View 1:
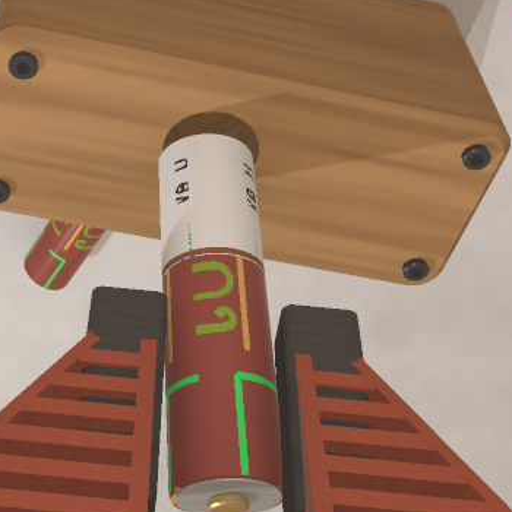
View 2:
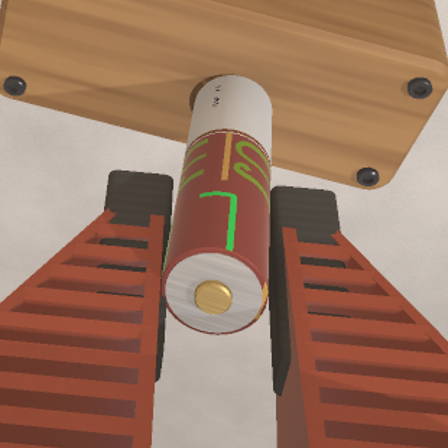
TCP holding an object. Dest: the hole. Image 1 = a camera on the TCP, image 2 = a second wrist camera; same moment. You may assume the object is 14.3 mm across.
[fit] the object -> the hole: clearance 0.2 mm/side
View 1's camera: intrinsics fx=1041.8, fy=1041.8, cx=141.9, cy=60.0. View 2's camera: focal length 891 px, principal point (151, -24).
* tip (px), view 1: (205, 160)
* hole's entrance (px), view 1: (210, 150)
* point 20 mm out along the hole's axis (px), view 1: (217, 241)
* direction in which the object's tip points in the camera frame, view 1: [-0.01, -0.75, 0.66]
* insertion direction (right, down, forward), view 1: [0.01, -0.55, 0.83]
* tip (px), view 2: (233, 109)
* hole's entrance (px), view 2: (228, 103)
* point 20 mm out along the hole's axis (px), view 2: (223, 186)
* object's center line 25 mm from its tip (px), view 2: (224, 186)
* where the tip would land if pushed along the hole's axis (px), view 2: (233, 102)
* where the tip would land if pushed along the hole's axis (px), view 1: (205, 152)

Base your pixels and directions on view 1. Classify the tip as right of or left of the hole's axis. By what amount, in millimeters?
0.9 mm left

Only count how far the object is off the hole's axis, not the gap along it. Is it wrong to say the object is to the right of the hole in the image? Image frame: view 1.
Yes

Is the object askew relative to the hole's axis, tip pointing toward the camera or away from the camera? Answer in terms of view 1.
toward

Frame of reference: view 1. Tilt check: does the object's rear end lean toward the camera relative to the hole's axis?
no

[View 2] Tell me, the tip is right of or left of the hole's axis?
right

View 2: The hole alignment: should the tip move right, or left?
left
